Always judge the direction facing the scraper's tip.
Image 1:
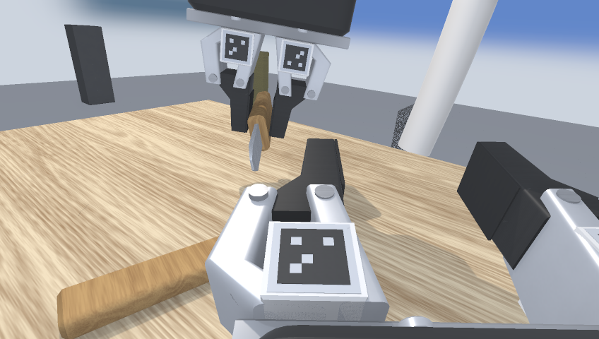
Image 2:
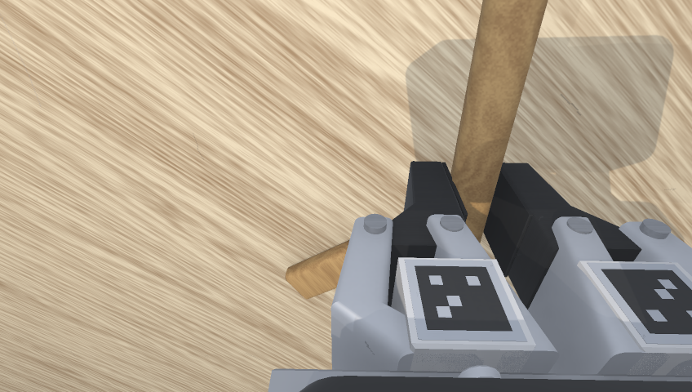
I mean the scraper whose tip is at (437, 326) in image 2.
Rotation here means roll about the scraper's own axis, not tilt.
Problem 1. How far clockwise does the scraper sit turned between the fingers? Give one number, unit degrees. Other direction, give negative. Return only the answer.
-16.4

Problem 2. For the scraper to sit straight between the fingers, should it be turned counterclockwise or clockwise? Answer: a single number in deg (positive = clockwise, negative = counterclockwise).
16.4

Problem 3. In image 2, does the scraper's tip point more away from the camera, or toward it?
Away
